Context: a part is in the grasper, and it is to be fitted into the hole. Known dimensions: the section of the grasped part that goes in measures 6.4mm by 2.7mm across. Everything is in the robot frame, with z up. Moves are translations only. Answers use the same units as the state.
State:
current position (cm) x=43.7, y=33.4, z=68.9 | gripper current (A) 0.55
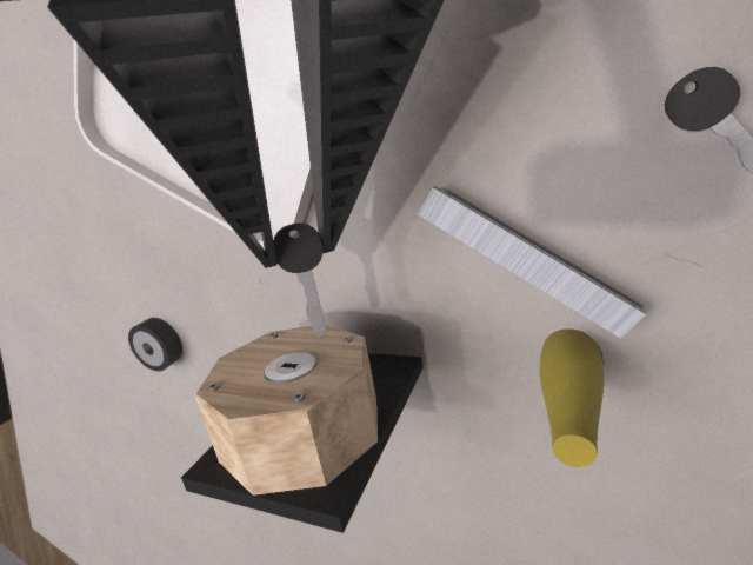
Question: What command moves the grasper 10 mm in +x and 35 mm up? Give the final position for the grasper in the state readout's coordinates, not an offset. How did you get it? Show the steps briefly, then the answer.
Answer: Now at x=43.7, y=33.4, z=68.9
Move by x=1.0, y=0.0, z=3.5
x: 43.7 + 1.0 = 44.7
y: 33.4 + 0.0 = 33.4
z: 68.9 + 3.5 = 72.4
So: x=44.7, y=33.4, z=72.4
